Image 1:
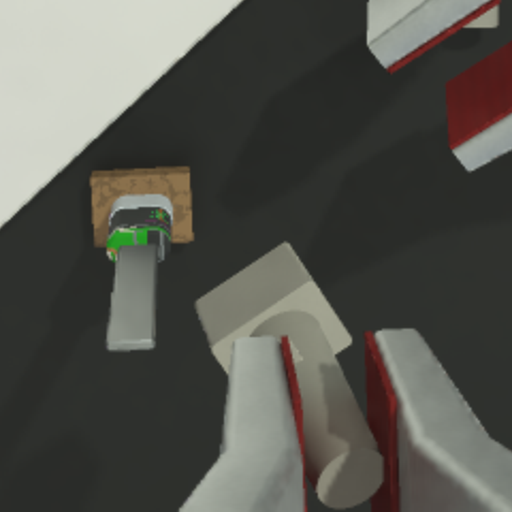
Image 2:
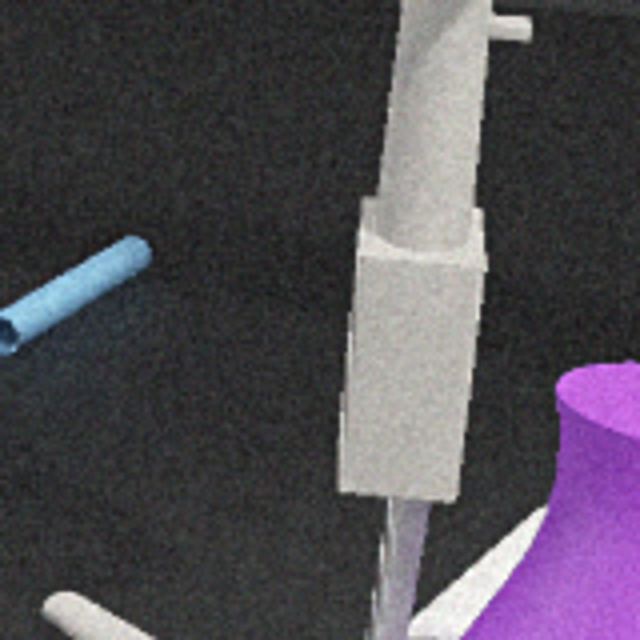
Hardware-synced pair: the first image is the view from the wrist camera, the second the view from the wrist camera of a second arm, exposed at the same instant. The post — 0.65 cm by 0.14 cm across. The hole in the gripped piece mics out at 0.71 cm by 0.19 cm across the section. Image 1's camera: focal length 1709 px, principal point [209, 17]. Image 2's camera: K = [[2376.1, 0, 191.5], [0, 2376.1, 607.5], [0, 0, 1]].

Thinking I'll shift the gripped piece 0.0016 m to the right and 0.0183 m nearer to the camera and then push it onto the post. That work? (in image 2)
No. That move goes the wrong way. Swing the gripped piece's rear end 3° to the right and 5° further from the camera, pivoting on its leading end. Twist it 30° clockwise, as seen from its rear end. Shift the gripped piece 0.0016 m to the right and 0.0183 m further from the camera. Then slide it straight on.

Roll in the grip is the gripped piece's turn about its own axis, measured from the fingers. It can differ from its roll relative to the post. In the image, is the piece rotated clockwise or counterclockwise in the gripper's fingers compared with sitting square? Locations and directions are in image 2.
counterclockwise

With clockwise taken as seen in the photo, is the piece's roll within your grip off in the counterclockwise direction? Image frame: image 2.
Yes
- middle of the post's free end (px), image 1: [129, 346]
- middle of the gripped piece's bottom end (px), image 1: [258, 300]
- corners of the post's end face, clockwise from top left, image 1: [105, 342], [154, 339], [154, 349], [105, 352]
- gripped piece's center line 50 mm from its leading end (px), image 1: [331, 438]
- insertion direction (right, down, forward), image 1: [-0.02, -0.11, 0.99]
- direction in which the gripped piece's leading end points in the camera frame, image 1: [-0.11, -0.11, 0.99]
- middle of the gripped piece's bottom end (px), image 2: [396, 462]
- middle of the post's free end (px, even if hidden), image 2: [416, 455]
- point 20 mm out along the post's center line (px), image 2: [454, 230]
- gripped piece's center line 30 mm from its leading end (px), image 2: [437, 87]
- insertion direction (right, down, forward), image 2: [-0.12, 0.92, 0.38]
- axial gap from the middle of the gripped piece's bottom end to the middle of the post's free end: 0.0052 m
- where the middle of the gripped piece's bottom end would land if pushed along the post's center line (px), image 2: [386, 523]
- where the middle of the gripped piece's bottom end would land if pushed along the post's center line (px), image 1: [257, 289]

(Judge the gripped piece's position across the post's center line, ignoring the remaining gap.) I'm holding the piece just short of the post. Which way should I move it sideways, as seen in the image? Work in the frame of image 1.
Left.

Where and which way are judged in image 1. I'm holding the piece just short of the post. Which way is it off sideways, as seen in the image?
Right.
